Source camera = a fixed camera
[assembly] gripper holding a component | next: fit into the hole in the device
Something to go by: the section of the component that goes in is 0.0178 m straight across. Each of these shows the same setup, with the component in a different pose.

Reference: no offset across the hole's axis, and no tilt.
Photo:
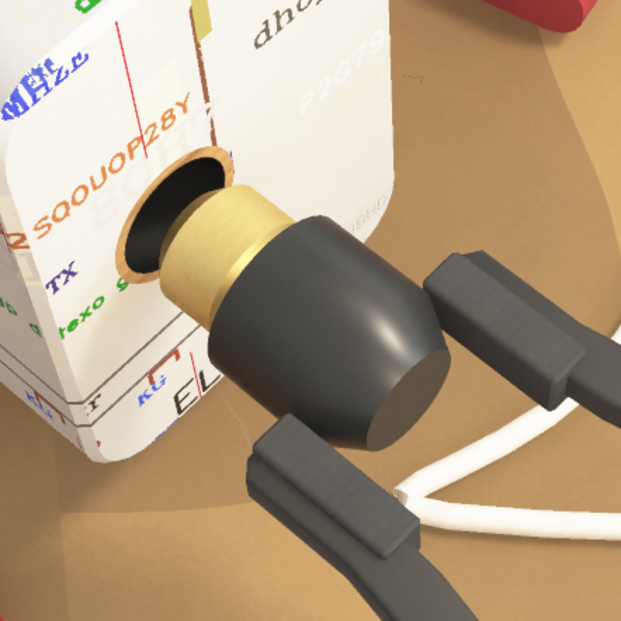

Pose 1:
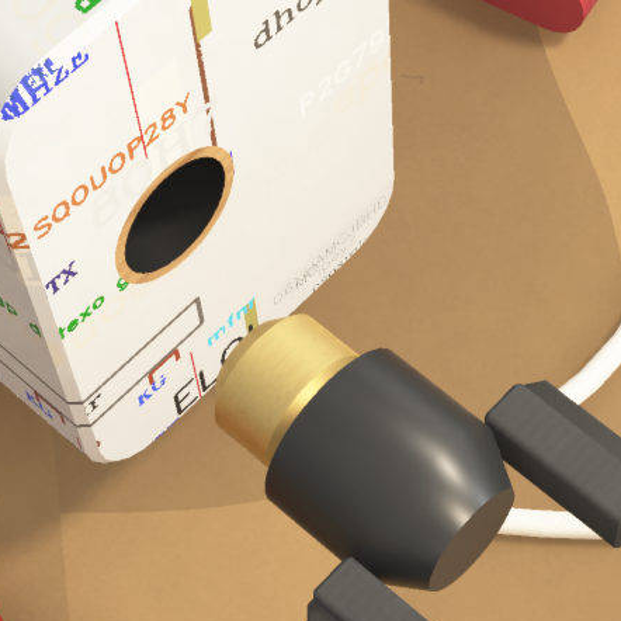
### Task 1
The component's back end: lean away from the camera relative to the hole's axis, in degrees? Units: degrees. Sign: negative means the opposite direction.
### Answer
0
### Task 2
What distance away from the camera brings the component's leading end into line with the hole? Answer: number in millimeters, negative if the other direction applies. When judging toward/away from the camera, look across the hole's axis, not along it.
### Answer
0.6
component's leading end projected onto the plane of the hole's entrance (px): [133, 265]

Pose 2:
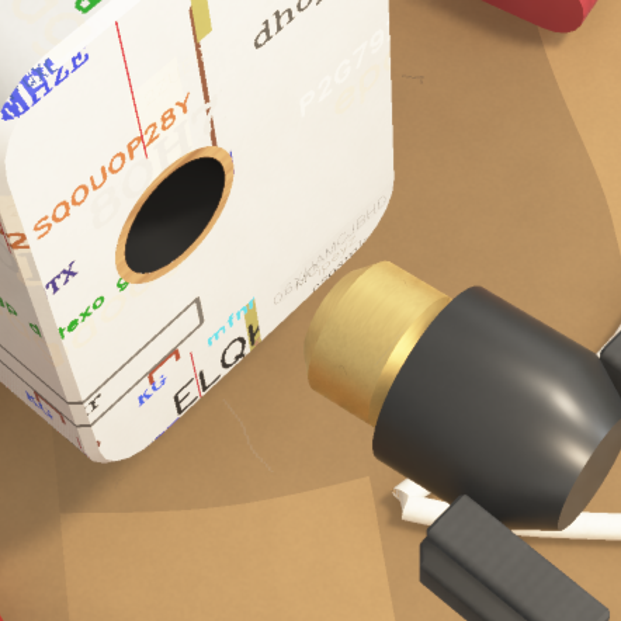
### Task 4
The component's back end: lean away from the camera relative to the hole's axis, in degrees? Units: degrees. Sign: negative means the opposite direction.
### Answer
2
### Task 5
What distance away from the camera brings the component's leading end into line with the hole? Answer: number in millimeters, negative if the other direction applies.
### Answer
8.4
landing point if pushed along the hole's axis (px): [163, 180]

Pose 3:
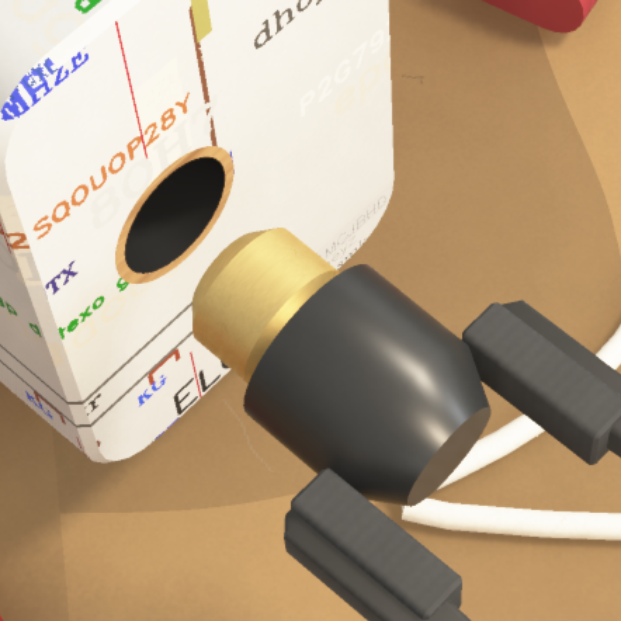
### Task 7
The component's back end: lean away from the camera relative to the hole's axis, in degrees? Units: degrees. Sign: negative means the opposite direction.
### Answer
5
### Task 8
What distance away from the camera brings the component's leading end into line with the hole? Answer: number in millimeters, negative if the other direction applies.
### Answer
3.5
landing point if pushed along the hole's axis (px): [157, 217]

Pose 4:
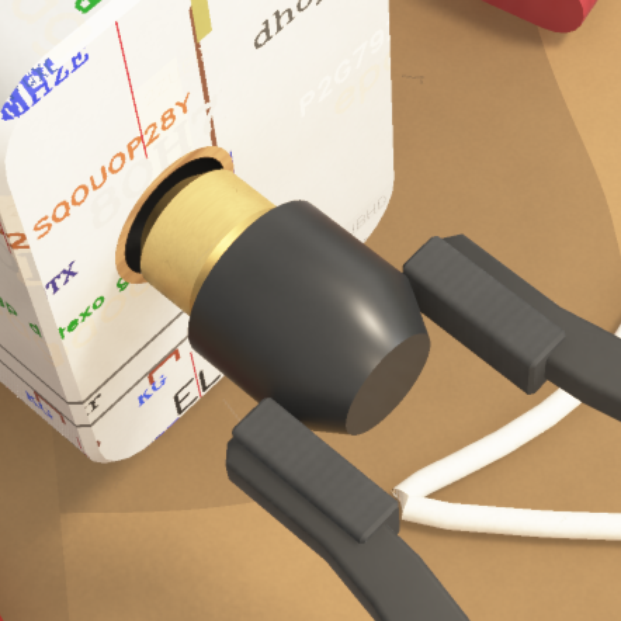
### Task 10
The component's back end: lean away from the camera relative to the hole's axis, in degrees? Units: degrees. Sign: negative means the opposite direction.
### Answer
0
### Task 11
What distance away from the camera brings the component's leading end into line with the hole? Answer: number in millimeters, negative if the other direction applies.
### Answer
0.0
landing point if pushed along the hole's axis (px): [175, 215]
